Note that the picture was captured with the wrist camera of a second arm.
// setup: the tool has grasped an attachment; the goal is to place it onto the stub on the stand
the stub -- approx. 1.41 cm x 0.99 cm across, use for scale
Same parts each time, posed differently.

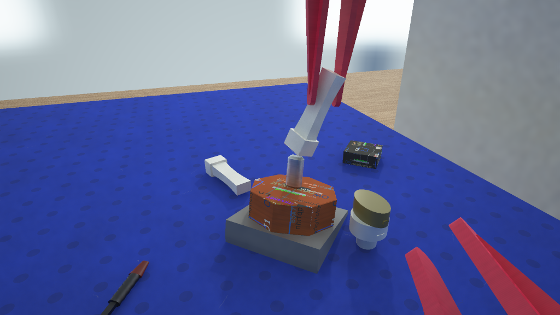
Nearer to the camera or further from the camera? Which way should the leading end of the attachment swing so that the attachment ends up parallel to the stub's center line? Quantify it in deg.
nearer, 7°
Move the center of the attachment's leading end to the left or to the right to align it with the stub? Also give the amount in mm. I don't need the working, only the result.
left, 1 mm
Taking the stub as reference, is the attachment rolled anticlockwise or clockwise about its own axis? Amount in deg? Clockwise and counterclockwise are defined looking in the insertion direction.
clockwise, 26°
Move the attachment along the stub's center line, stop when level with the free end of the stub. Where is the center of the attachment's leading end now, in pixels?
(297, 155)

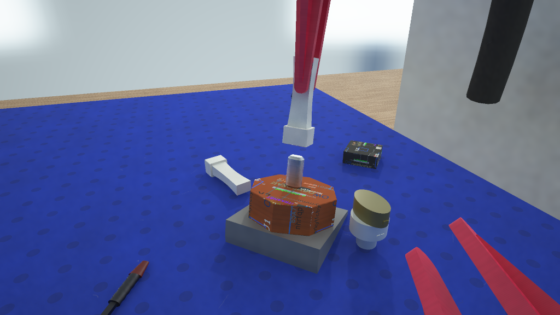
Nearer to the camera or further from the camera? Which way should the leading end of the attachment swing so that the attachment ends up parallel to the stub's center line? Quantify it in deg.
0°
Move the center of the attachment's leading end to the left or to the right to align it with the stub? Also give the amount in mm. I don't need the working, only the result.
0 mm
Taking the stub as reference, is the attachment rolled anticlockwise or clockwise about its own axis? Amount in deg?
0°
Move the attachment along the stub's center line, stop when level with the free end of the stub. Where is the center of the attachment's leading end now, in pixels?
(296, 155)

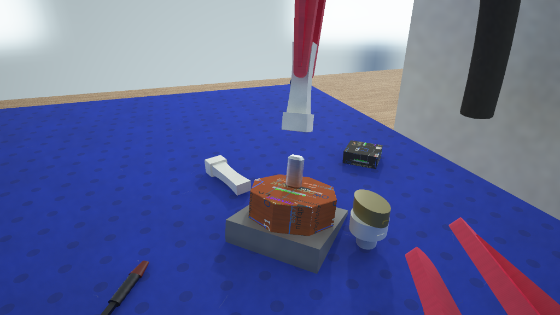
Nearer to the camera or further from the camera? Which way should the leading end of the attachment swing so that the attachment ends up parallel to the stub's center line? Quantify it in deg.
further, 7°
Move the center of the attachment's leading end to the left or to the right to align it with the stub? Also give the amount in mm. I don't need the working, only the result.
right, 2 mm
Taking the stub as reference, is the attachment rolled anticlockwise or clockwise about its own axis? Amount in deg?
anticlockwise, 1°
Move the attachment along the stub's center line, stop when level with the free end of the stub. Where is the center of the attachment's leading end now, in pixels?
(294, 156)

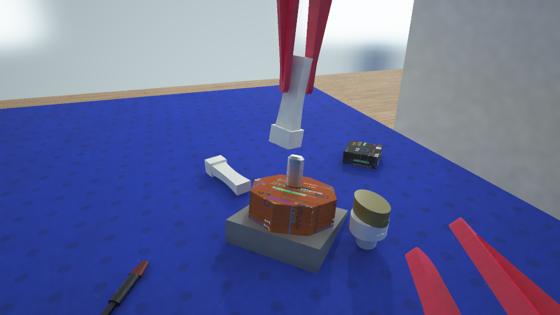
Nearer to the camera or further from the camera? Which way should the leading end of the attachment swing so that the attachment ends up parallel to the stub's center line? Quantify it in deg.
nearer, 4°
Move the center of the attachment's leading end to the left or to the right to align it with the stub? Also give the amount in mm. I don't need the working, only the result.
right, 10 mm
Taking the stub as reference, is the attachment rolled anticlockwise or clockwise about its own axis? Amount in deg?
clockwise, 15°
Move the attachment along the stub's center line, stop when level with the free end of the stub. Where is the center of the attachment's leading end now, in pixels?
(283, 157)

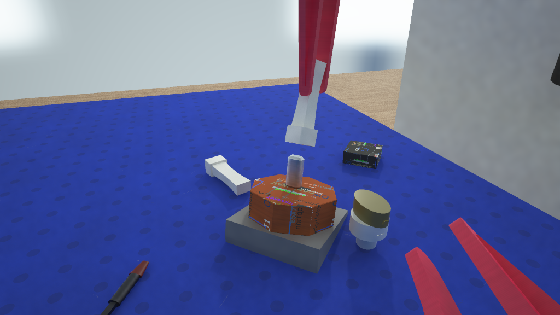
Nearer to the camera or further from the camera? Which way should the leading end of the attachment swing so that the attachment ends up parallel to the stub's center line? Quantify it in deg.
further, 12°
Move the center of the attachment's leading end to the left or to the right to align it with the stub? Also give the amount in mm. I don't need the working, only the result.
left, 2 mm
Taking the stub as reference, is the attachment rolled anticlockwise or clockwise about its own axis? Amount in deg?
clockwise, 32°
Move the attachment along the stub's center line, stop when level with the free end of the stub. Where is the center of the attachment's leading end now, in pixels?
(298, 155)

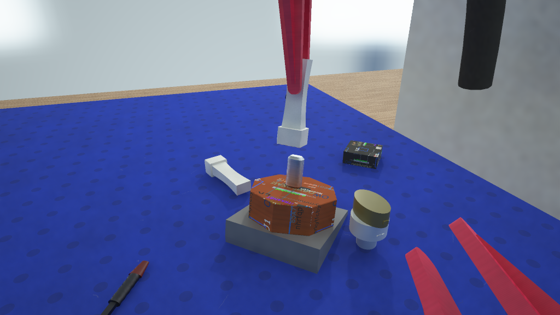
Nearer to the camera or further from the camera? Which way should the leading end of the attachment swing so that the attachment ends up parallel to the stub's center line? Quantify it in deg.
0°
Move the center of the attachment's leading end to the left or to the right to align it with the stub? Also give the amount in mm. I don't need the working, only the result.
right, 5 mm
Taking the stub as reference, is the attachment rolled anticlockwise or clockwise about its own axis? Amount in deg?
anticlockwise, 1°
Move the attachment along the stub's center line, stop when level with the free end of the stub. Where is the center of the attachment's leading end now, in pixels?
(290, 154)

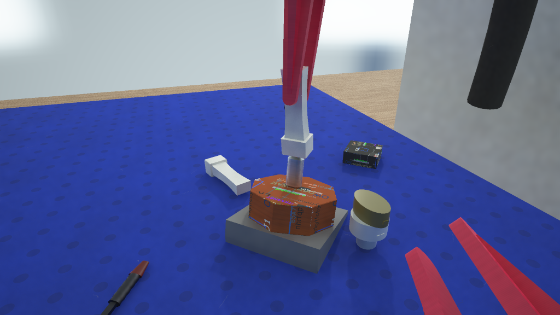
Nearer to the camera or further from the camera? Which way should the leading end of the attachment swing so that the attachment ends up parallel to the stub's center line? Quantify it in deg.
nearer, 15°
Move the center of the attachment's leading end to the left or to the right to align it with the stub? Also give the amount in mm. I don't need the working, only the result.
left, 1 mm
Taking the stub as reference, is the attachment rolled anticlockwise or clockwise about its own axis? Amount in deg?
0°
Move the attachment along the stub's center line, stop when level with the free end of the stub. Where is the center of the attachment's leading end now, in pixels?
(297, 157)

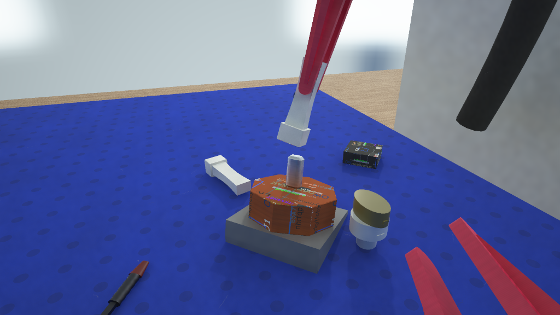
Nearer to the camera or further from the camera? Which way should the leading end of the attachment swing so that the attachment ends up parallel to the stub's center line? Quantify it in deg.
nearer, 2°
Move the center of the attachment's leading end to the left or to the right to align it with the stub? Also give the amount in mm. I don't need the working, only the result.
right, 5 mm
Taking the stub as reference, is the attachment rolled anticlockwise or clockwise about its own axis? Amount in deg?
0°
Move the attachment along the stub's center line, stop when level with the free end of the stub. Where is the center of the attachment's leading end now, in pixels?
(290, 153)
